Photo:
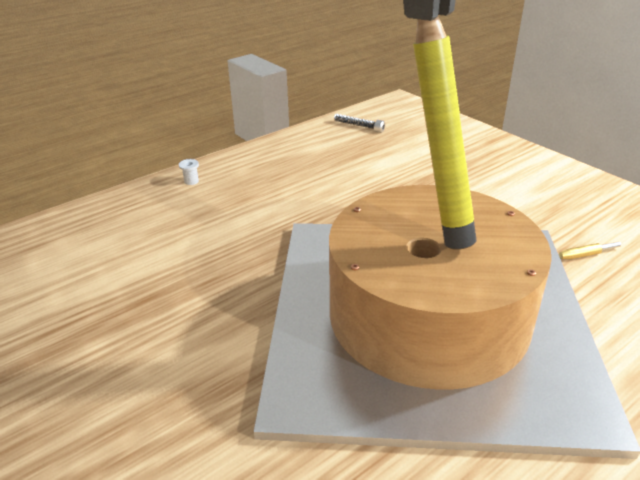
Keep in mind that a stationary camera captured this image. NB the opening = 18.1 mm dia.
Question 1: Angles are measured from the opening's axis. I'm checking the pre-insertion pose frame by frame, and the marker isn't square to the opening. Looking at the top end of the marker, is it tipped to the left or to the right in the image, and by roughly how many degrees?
To the left, about 15°
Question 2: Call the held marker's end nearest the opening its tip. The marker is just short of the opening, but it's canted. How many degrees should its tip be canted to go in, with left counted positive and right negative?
+15°
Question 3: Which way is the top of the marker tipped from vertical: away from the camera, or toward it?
away
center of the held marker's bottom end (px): (460,243)
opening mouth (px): (424,247)
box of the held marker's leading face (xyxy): [446, 237, 475, 249]
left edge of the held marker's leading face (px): (446,245)
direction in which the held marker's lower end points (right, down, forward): [0.22, 0.91, 0.36]
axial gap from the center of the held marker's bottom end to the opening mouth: 4.7 mm
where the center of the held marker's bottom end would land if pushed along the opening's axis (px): (459,250)
